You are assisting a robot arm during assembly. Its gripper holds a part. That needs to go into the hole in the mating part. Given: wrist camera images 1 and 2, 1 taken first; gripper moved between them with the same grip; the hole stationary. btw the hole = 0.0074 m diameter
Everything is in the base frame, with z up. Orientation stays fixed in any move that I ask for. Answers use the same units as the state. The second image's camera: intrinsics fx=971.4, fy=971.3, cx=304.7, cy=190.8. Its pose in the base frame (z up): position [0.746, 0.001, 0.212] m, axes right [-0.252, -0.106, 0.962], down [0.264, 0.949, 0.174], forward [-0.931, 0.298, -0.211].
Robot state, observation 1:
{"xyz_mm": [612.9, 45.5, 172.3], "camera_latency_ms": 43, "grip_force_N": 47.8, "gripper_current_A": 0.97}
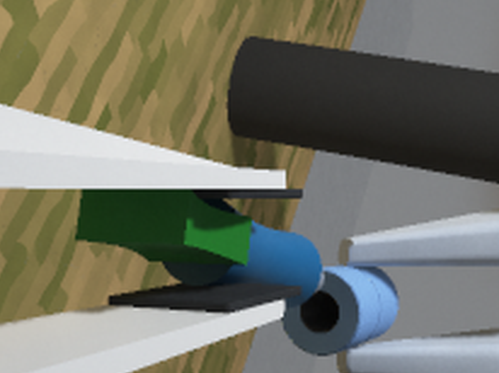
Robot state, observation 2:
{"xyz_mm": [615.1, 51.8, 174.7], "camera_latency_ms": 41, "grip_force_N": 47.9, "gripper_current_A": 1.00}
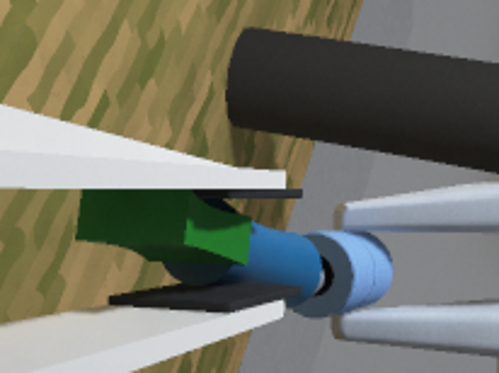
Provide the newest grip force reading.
47.9 N
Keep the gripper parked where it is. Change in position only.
[0.0, 0.0, 0.0]
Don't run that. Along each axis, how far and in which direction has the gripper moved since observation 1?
[2.2, 6.3, 2.4]
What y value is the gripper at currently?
51.8
